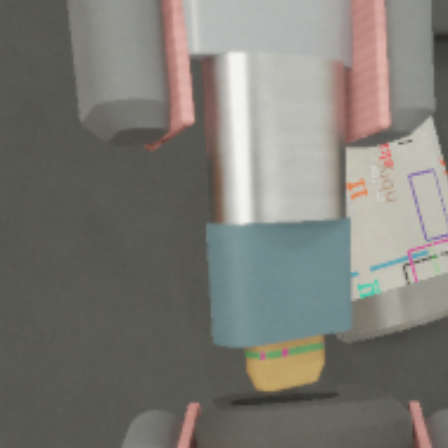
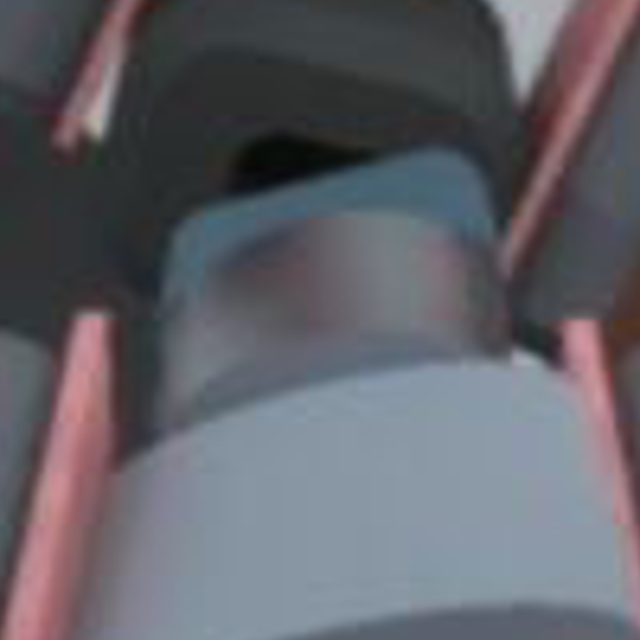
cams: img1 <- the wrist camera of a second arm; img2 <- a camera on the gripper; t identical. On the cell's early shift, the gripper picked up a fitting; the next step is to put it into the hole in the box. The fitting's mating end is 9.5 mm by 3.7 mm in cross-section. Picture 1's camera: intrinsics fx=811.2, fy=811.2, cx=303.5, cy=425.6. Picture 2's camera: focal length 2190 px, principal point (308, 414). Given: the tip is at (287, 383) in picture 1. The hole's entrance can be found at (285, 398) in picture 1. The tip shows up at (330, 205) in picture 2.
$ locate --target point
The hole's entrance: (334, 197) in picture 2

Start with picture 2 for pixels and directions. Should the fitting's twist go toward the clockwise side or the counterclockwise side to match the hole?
clockwise
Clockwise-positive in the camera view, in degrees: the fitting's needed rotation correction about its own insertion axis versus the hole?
30.9°
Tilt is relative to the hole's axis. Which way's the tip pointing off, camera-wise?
Away from the camera.
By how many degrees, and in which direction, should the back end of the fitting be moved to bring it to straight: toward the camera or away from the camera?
5.9°, away from the camera
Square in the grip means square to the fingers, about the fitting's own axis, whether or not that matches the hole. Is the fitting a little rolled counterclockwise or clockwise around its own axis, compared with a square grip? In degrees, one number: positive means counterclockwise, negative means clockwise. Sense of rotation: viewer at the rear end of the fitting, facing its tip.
16.1
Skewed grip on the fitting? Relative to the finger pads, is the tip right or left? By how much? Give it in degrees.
Left, 0.6°
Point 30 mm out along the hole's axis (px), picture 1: (264, 109)
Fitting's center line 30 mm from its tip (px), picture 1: (275, 86)
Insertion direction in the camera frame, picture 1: [0.07, 0.98, 0.17]
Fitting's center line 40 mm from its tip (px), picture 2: (334, 544)
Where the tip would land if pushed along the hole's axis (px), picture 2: (330, 193)
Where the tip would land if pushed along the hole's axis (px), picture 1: (288, 398)
